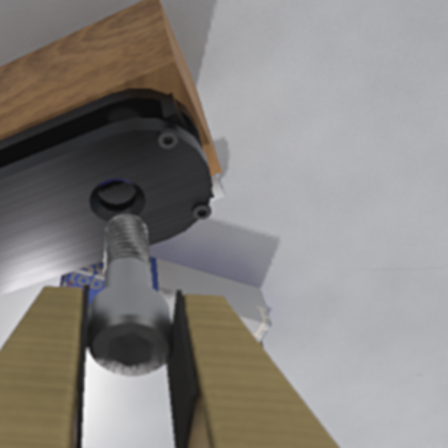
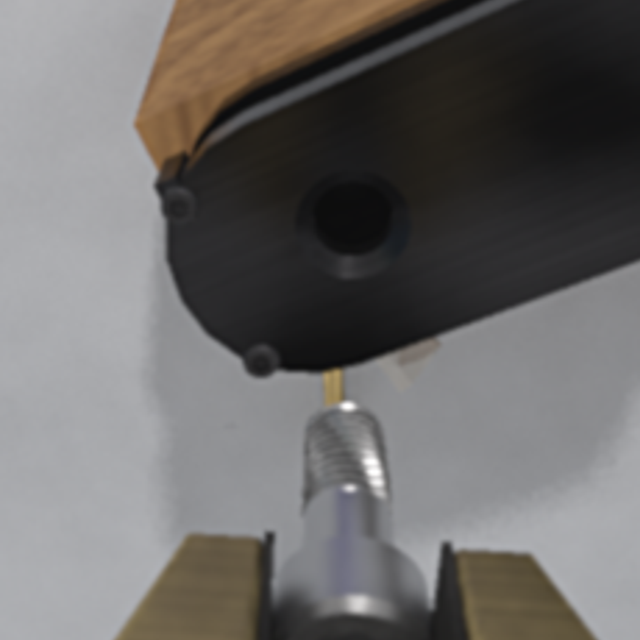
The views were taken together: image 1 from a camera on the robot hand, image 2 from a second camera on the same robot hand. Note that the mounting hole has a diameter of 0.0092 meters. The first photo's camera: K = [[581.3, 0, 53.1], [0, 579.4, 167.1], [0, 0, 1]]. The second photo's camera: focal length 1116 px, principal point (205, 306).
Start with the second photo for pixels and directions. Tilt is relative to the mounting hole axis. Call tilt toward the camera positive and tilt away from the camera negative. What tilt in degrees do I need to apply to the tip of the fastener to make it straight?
-4.0°
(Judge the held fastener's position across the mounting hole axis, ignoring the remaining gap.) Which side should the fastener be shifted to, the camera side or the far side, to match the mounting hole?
The camera side, 12 mm.
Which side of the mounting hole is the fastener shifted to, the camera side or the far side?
The far side, 12 mm.
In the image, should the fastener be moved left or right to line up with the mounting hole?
Right
